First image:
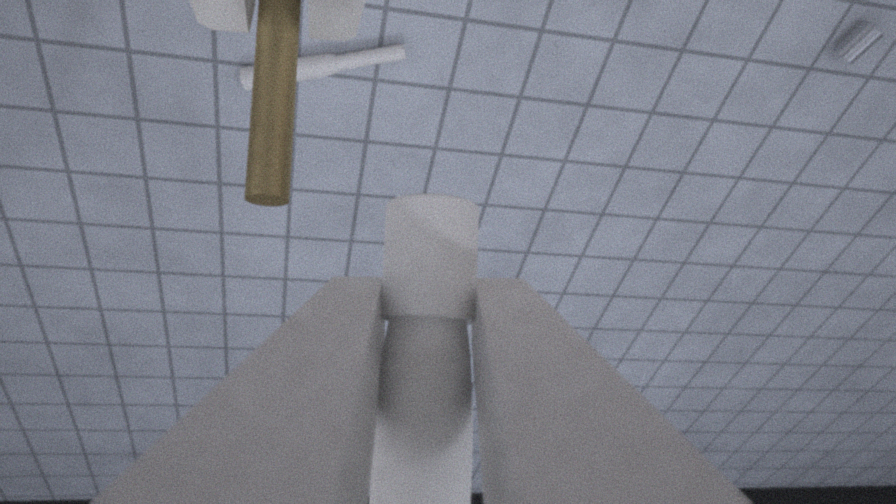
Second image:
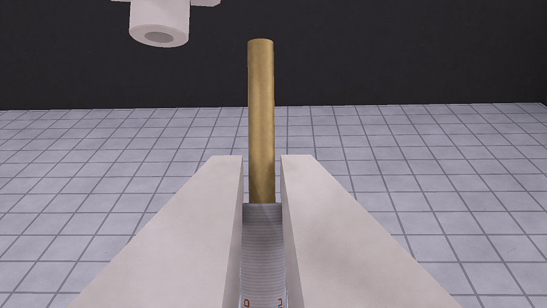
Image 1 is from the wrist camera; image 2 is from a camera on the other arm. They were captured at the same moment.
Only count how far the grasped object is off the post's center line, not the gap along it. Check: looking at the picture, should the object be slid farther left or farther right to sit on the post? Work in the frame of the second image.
Farther right
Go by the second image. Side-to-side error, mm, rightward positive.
-23 mm
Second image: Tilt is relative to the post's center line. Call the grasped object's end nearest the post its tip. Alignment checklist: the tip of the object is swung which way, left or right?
left
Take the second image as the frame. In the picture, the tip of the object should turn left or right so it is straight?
right
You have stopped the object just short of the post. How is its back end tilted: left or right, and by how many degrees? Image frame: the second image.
Right, 2°
